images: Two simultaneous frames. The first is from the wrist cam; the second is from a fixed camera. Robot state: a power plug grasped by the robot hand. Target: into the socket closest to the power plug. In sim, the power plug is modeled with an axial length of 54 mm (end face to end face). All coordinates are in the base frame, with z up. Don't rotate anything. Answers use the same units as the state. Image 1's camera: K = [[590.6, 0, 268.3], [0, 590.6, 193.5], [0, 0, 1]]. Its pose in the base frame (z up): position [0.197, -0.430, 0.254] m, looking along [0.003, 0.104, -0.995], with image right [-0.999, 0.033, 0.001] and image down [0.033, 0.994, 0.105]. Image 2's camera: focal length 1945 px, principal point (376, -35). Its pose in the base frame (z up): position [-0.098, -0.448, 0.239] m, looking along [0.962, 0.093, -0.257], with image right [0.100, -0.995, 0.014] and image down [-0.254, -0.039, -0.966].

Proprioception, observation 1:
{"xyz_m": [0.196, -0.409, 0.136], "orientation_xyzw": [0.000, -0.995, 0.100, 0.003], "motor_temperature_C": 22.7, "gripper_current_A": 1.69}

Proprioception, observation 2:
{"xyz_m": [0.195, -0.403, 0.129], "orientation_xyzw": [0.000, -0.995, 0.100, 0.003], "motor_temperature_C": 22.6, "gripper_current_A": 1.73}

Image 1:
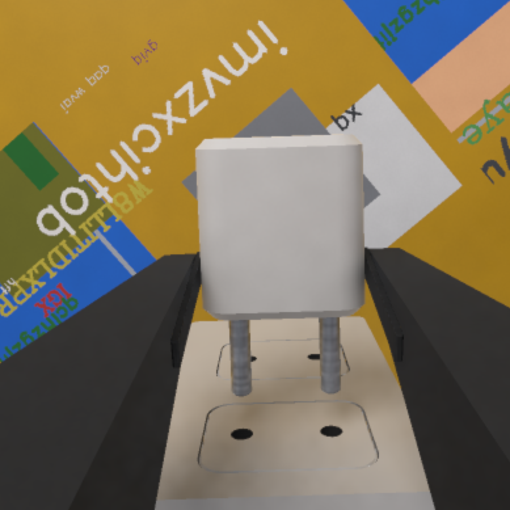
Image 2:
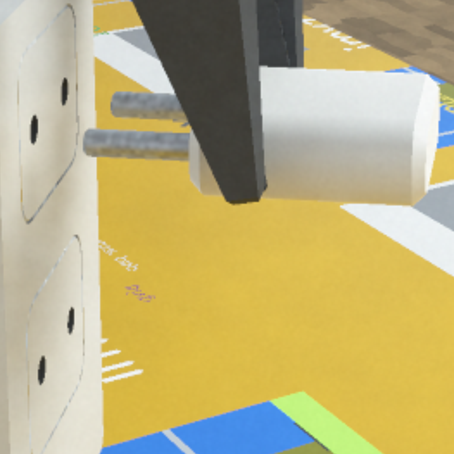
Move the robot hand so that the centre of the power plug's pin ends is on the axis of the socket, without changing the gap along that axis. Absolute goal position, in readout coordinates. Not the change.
[0.195, -0.403, 0.131]
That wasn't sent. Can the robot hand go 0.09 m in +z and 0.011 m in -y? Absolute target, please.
[0.195, -0.414, 0.219]
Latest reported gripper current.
1.73 A
